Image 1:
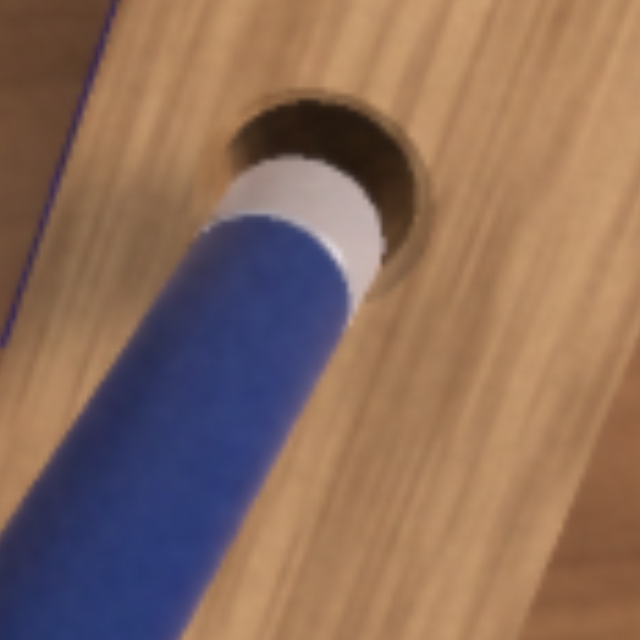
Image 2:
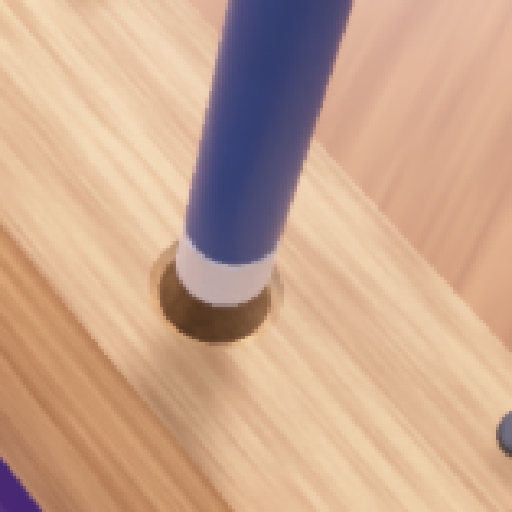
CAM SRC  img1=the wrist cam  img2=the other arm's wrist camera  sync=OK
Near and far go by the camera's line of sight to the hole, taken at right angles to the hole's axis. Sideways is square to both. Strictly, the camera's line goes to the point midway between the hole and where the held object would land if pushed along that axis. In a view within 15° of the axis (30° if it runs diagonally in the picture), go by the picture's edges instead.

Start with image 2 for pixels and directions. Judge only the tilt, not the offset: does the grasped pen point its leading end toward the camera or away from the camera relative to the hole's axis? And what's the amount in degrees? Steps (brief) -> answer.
If it were straight, the grasped pen would be seen about 33° from end-on
It's seen about 28° from end-on
Its back end leans 33 - 28 = 5° toward the camera, so its leading end points away from the camera
=> Away, 5°

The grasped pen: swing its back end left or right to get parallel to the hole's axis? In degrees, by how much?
Right, 2°
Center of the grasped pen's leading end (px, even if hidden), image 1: (302, 230)
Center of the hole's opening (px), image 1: (313, 202)
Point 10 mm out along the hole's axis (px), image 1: (289, 270)
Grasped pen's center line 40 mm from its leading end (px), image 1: (110, 553)
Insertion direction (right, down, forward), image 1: [0.03, -0.38, 0.92]
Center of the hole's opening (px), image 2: (216, 289)
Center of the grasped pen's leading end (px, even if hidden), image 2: (222, 267)
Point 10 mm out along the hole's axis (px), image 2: (232, 237)
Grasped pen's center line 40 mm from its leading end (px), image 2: (280, 38)
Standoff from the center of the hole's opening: 4.3 mm
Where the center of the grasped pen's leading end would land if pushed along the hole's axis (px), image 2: (215, 289)
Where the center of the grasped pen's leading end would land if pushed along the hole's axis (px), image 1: (313, 201)
